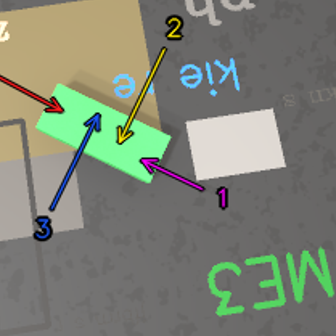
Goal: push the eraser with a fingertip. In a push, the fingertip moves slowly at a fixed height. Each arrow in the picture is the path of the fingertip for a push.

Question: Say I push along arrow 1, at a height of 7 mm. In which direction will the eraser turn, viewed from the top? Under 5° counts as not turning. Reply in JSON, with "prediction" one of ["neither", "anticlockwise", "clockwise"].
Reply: {"prediction": "neither"}
